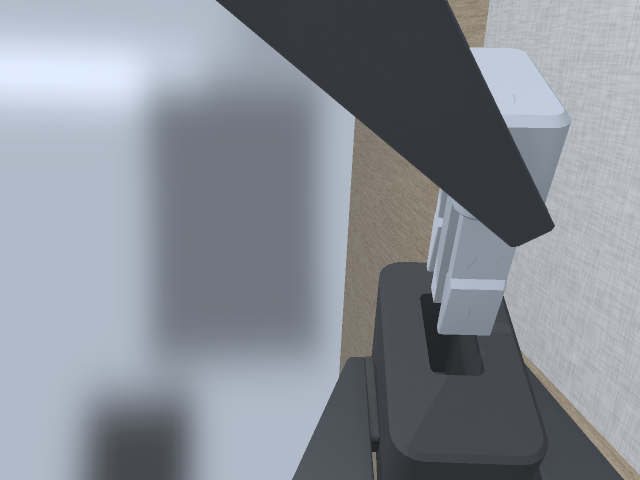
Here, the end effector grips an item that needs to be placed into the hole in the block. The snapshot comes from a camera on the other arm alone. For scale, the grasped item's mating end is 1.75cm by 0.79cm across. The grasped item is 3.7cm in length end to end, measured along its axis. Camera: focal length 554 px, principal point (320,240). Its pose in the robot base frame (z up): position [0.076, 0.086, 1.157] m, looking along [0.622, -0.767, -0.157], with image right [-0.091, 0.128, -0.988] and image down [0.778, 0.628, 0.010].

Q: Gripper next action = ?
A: It's lined up and straight, so push it straight in.
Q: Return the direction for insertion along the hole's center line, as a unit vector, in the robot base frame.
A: [1.00, 0.00, -0.09]
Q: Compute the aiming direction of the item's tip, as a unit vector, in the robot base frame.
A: [1.00, 0.00, -0.09]
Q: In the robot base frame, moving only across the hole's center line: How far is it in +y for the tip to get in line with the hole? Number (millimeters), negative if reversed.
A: +0.2
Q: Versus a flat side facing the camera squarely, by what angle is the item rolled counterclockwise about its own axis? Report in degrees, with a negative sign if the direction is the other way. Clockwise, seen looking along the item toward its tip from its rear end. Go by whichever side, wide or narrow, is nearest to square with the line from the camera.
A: +17
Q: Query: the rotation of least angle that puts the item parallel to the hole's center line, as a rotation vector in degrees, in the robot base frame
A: [0, 0, 0]
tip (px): (456,297)
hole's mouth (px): (450,331)
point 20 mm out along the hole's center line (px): (470,241)
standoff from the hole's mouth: 8.0 mm
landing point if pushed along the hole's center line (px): (449,330)
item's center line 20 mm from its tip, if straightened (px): (479,196)
